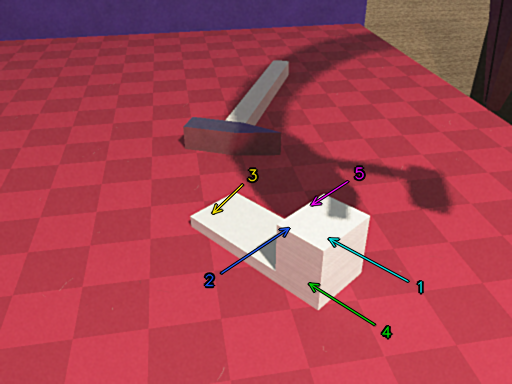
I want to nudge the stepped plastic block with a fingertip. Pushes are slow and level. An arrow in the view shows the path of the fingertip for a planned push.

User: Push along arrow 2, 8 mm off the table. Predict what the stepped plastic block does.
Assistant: It slides, and turns clockwise by about 45° (seen from above).
